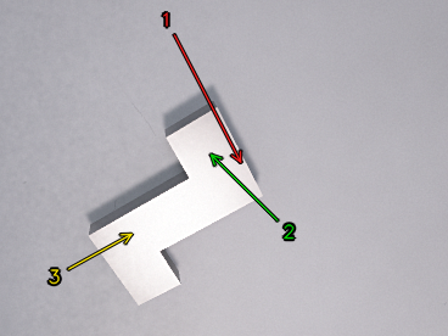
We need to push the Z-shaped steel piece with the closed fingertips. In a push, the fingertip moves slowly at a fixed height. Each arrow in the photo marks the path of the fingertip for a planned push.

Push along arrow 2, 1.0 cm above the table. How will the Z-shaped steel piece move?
It slides, and turns counterclockwise by about 30° (seen from above).
